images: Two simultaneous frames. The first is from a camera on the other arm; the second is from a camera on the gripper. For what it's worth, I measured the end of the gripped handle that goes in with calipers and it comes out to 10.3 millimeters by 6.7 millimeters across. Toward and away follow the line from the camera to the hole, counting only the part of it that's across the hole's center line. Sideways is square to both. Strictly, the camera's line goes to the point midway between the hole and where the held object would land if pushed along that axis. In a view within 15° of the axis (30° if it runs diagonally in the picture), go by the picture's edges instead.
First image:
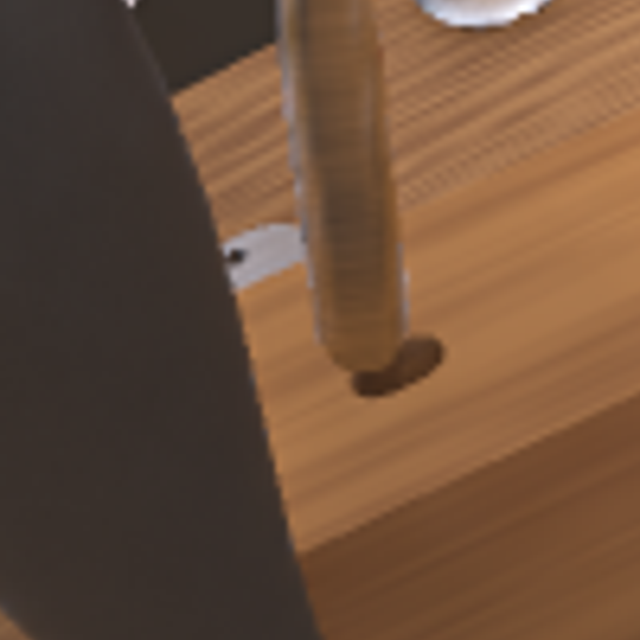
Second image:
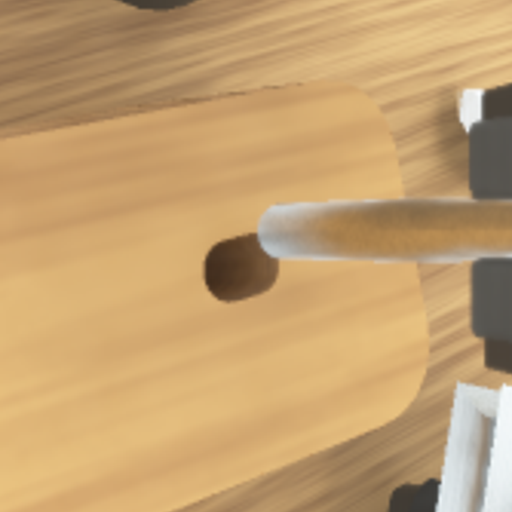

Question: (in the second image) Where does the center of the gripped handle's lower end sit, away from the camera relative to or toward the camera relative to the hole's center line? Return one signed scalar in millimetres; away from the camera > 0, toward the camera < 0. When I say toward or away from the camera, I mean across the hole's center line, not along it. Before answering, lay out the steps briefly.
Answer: The second image: leading end at [283, 231], hole at [242, 267]
The first image: leading end at [366, 359], hole at [397, 366]
Let g be the gap along the axis, d the offset away from the second image's camera, and s the offset downward in the second image
s ≈ -4.4 mm
In the second image it looks 4.9 mm out along the axis: 0.57 g + 0.82 d + 0.02 s = 4.9
In the first image it looks 1.9 mm out along the axis: 0.78 g + 0.09 d + 0.62 s = 1.9
Solving: g = 5.7 mm, d = 2.1 mm
=> 2.1
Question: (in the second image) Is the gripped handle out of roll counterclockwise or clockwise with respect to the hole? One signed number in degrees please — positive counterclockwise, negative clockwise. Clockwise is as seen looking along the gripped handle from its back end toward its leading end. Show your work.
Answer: Across its leading end, its midline runs from [283, 215] to [283, 247]
Matched to the hole, that would run from [279, 215] to [286, 247]
So it's rolled about 12° clockwise
=> -12
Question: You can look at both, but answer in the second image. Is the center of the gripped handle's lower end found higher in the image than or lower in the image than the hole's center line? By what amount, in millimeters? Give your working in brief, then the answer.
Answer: Leading end at [283, 231], hole at [242, 267]
Gap along the axis ≈ 5.7 mm
Pushed straight in, it lands at [255, 232]
Its miss has a component of 35.2 px up in the image
Scale that way ≈ 8.03 px/mm
Offset = 35.2 / 8.03 = 4.4 mm
=> higher, 4.4 mm
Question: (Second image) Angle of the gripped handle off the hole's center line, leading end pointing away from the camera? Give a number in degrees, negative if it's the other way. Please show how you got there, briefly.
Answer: If it were straight, the gripped handle would be seen about 37° from end-on
It's seen about 25° from end-on
Its back end leans 37 - 25 = 12° toward the camera, so its leading end points away from the camera
=> 12
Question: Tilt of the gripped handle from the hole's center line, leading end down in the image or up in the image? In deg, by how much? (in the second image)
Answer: up, 1°
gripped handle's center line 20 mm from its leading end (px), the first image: [347, 206]
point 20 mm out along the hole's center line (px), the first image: [341, 227]
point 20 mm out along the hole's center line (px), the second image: [344, 267]
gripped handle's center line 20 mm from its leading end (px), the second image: [358, 230]
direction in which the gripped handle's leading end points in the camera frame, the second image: [-0.58, 0.00, 0.81]
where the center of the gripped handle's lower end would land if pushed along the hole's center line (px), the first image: [382, 397]
